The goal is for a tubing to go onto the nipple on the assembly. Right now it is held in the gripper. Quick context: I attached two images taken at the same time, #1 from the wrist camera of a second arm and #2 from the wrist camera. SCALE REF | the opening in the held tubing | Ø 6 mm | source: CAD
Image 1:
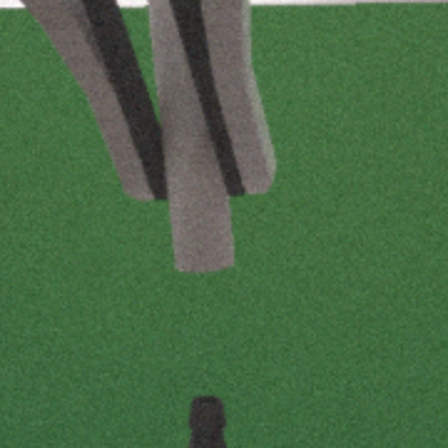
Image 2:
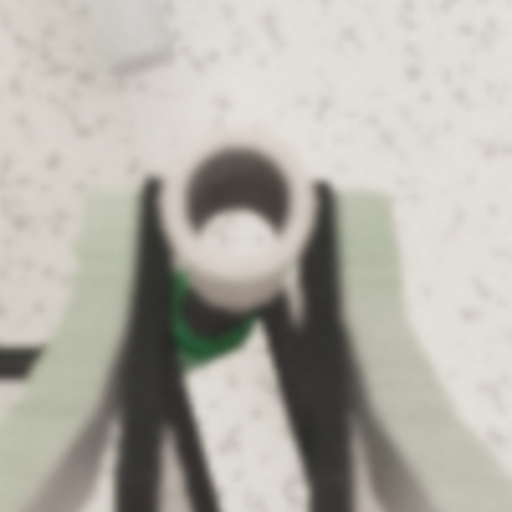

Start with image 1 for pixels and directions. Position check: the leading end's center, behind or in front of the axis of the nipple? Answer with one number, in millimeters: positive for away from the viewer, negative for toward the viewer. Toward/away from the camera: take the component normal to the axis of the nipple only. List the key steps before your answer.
Leading end at [205, 266], nipple at [207, 400]
Gap along the axis ≈ 18.7 mm
Pushed straight on, it lands at [205, 395]
Its miss has a component of 4.6 px away from the viewer
Scale that way ≈ 2.26 px/mm
Offset = 4.6 / 2.26 = 2.0 mm
So: 2.0
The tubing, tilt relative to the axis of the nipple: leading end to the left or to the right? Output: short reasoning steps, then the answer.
Leading end at [205, 266]
20 mm back along its center line: [190, 121]
If it were straight, that would be at [205, 120]
The difference has a component of 14.6 px to the left
At about 7.45 px/mm, that's 14.6 / 7.45 = 2.0 mm
Its back end leans asin(2.0 / 20) = 6° that way, so its leading end points to the right
So: right
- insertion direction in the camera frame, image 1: [0.00, 0.98, 0.20]
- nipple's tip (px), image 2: [225, 296]
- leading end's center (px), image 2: [237, 252]
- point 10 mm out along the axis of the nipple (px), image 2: [237, 287]
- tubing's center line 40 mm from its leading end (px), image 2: [238, 207]
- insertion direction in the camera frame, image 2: [-0.09, 0.31, 0.95]
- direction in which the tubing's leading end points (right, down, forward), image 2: [0.01, 0.29, 0.96]
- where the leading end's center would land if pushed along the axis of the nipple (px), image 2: [215, 272]
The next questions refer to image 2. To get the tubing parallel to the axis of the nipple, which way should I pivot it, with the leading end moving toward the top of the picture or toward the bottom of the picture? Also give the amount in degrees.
down, 1 degree
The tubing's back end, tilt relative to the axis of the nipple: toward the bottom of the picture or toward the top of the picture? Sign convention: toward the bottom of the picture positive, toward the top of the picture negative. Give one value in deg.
1
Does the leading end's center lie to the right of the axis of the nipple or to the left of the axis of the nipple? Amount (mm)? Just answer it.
left, 0.8 mm
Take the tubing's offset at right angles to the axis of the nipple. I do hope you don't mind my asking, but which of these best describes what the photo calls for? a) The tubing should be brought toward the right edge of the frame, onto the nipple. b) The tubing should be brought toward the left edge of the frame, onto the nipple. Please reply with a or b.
a
